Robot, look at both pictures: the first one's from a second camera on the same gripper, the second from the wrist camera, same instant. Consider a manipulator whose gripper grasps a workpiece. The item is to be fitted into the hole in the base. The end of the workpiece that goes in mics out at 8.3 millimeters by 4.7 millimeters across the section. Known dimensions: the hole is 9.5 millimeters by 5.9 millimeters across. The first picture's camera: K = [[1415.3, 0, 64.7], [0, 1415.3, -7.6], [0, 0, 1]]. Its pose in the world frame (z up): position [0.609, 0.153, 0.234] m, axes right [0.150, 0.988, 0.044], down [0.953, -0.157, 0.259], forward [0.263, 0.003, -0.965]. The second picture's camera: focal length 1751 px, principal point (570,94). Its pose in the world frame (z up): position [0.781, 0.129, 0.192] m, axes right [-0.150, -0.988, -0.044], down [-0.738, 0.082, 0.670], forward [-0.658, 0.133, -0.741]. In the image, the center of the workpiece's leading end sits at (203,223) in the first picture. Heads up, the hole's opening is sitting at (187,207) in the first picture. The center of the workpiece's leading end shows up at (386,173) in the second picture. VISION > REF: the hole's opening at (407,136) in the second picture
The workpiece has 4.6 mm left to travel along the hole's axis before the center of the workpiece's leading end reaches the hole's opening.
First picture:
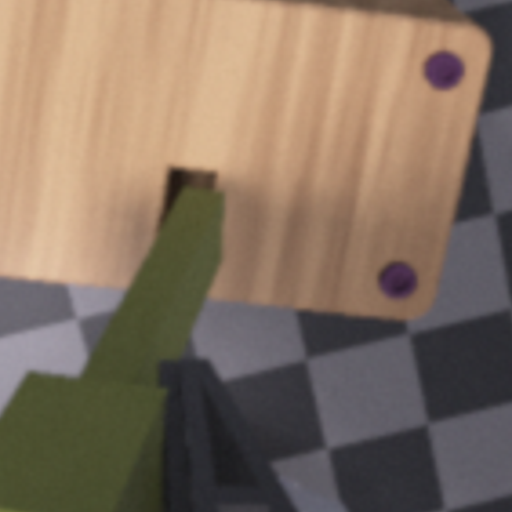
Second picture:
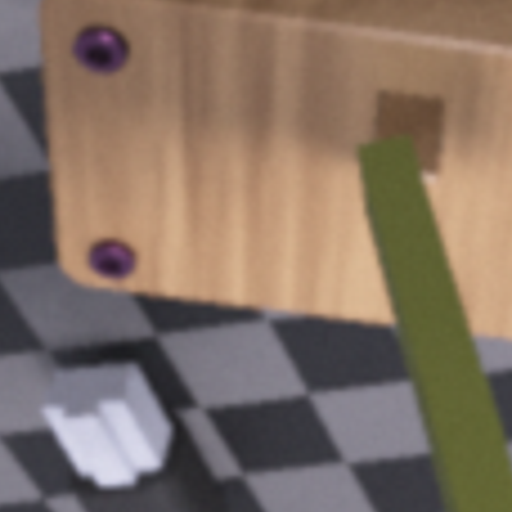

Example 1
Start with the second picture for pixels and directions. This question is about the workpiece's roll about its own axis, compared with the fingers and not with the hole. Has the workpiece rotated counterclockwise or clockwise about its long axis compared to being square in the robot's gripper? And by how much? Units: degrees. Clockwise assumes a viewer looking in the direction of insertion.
Counterclockwise, 0.1 deg
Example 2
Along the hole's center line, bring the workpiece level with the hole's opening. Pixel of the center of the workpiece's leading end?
(393,136)
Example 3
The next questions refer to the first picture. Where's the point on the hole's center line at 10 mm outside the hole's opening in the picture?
(199,244)
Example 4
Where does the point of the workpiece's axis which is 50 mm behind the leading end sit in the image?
(90,454)
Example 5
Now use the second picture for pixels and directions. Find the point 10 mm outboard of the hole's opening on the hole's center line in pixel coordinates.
(393,218)
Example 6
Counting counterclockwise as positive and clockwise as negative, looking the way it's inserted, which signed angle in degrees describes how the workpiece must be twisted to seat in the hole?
-8.3°
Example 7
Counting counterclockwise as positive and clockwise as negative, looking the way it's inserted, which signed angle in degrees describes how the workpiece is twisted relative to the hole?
8.3°
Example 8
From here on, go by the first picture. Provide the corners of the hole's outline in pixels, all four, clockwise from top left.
(169,167), (218,172), (205,247), (156,241)
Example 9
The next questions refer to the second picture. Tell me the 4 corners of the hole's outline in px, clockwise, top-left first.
(377,93), (445,102), (435,178), (370,170)
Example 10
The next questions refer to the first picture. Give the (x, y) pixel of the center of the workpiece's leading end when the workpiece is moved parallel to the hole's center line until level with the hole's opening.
(198,207)
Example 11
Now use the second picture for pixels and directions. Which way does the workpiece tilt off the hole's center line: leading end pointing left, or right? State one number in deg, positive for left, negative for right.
18.5
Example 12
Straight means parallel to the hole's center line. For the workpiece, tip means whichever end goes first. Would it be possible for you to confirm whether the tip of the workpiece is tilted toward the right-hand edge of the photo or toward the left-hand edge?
It is tilted toward the left-hand edge.
